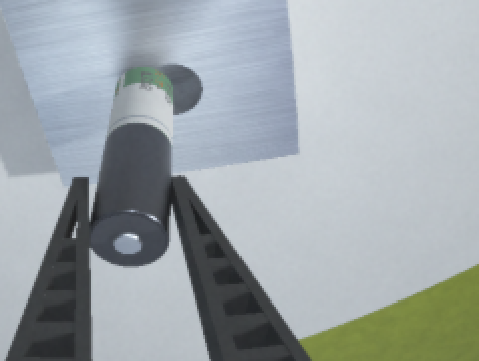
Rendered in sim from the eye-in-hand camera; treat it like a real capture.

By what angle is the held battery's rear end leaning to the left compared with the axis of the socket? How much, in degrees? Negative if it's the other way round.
0.8

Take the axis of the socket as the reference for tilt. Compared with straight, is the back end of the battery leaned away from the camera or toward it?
Toward the camera

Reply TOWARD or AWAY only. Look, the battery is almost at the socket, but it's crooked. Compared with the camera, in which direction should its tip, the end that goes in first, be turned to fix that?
TOWARD

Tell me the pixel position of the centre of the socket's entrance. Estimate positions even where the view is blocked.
[172, 90]

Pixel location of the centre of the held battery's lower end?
[144, 91]

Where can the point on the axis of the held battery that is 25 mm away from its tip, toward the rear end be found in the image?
[139, 137]

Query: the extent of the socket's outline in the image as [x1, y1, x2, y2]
[142, 63, 202, 114]

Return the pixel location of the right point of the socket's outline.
[202, 90]

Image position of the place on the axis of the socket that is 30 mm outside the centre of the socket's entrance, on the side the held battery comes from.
[173, 148]

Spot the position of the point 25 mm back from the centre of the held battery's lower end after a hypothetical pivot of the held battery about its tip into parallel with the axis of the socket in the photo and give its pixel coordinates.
[140, 140]

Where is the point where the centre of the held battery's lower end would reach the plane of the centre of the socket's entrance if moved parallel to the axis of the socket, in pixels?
[144, 87]

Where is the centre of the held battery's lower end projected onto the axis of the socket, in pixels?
[172, 94]
